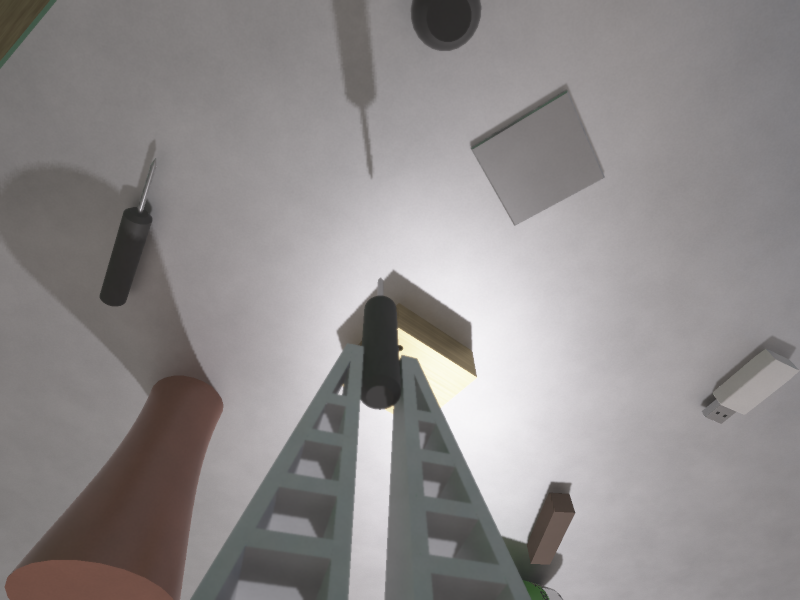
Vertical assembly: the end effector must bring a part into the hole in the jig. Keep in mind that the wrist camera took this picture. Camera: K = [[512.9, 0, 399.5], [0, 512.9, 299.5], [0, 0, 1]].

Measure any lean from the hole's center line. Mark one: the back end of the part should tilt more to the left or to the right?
left
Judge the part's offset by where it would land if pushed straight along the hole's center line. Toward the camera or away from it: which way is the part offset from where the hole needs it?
Toward
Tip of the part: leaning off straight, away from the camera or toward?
Away
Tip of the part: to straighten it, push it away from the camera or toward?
Toward
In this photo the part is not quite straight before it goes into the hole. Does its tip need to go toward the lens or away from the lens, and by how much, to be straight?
Toward the lens, 9°
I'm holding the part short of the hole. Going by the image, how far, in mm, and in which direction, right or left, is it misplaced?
8 mm, left
